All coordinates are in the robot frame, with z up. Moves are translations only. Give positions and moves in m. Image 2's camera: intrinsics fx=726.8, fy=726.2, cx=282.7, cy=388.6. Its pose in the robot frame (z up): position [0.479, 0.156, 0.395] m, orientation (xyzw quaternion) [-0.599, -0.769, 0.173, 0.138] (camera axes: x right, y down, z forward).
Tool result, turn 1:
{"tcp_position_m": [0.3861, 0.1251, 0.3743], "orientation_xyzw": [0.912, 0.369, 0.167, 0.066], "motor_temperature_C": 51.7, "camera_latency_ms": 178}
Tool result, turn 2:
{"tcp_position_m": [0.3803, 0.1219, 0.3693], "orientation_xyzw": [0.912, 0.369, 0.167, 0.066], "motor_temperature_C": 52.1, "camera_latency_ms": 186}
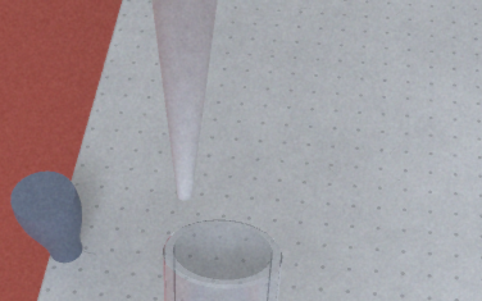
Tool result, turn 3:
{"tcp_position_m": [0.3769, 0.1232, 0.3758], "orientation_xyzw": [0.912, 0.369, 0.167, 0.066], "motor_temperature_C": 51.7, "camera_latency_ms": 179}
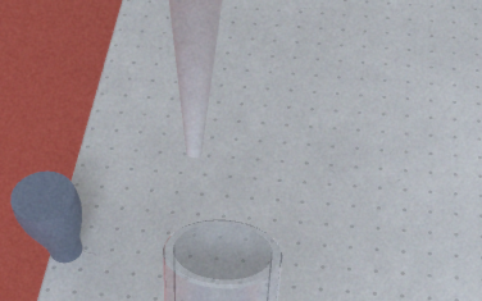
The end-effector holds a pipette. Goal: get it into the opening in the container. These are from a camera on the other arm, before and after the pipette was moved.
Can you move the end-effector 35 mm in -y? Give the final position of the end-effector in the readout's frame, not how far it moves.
[0.3769, 0.0882, 0.3758]
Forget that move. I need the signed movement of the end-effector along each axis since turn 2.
[-0.0034, 0.0013, 0.0065]
